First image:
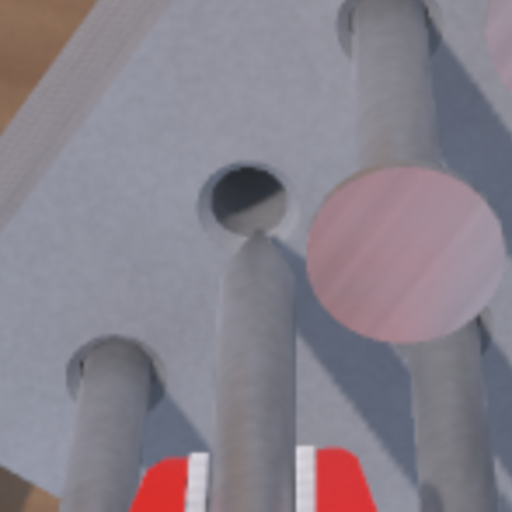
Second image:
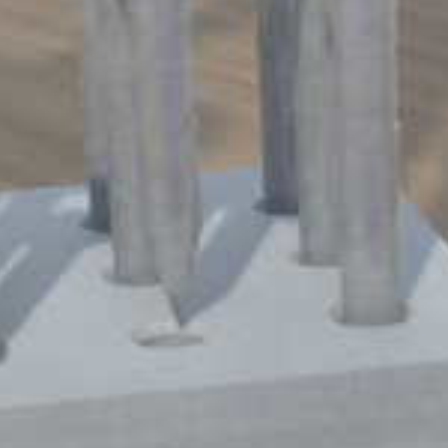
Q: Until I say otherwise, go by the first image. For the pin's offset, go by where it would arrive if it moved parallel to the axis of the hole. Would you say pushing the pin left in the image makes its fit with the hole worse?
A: No

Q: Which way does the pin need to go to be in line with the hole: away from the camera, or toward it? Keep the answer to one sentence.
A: It needs to go toward the camera.
